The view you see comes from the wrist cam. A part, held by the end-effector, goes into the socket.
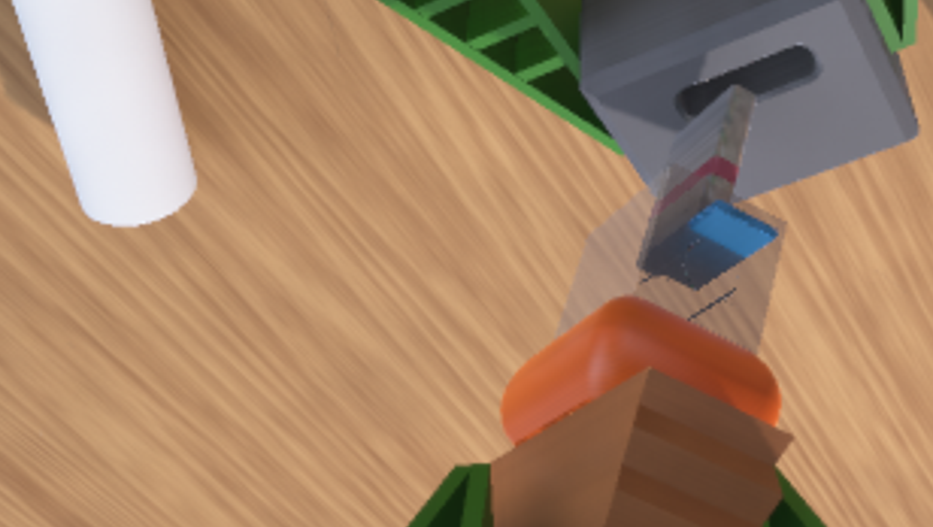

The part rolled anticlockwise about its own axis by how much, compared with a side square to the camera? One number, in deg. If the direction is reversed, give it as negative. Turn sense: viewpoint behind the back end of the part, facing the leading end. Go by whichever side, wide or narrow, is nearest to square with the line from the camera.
-21
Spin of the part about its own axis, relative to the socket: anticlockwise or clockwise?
Anticlockwise
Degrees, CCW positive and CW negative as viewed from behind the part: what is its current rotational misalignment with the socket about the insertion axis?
34°
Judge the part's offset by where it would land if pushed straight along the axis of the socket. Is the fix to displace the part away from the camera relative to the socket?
No
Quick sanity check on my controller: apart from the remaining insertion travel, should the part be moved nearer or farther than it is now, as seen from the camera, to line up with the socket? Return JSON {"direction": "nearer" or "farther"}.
{"direction": "nearer"}
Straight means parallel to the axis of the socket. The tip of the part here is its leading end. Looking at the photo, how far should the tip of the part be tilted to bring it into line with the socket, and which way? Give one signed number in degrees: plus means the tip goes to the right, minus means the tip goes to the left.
-17°
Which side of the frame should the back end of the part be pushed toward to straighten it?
Right
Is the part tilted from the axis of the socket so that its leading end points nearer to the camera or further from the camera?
Nearer
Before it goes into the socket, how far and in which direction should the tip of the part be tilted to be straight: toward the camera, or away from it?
10° away from the camera
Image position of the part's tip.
(714, 117)
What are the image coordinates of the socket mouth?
(747, 85)
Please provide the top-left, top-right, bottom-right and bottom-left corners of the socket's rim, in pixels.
(673, 96), (806, 44), (821, 74), (691, 124)
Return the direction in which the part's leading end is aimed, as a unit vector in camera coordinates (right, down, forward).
[0.26, -0.80, 0.55]
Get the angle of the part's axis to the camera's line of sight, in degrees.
54
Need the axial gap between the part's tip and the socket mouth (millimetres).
4
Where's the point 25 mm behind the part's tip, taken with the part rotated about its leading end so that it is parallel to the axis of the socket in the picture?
(728, 253)
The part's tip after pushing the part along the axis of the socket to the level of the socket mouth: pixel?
(712, 97)
